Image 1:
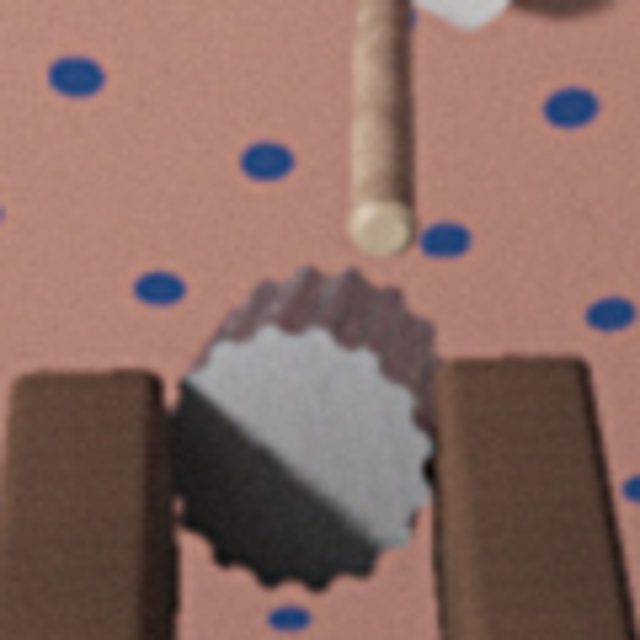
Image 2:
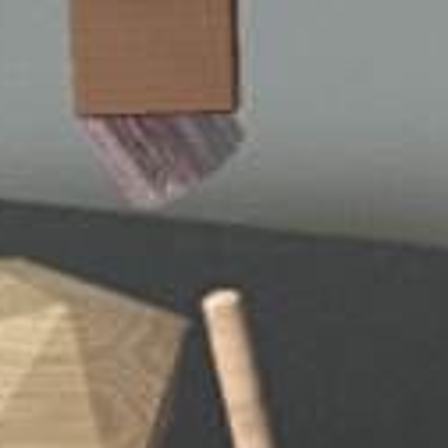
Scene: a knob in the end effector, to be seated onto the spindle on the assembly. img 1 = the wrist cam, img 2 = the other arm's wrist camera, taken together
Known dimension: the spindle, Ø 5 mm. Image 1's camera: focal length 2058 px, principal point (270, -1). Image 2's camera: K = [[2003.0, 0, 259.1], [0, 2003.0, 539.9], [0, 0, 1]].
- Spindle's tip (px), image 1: (383, 235)
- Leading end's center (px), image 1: (329, 386)
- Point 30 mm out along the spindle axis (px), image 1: (382, 509)
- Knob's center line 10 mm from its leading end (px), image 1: (305, 435)
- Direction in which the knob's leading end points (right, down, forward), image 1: [0.18, -0.13, 0.98]
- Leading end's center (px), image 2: (189, 168)
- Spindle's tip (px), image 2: (220, 295)
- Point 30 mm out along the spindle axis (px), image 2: (170, 70)
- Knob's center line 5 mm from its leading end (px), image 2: (168, 136)
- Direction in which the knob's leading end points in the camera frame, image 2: [0.53, 0.73, 0.43]
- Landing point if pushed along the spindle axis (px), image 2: (220, 302)
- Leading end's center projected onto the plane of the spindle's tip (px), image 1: (335, 234)

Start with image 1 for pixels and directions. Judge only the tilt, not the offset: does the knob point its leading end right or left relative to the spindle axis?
Right

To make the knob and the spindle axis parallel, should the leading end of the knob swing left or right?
Left

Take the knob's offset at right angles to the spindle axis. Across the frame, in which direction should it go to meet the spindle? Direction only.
right

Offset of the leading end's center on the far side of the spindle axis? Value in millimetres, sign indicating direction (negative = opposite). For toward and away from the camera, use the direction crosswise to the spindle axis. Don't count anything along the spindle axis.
0.0

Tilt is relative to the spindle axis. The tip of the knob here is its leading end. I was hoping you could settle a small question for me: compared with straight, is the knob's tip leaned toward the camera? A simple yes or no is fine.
No

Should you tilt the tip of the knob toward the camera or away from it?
toward

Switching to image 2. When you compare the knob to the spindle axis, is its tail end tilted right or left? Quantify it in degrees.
21° left

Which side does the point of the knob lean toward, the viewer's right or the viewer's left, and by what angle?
The viewer's right, 21°
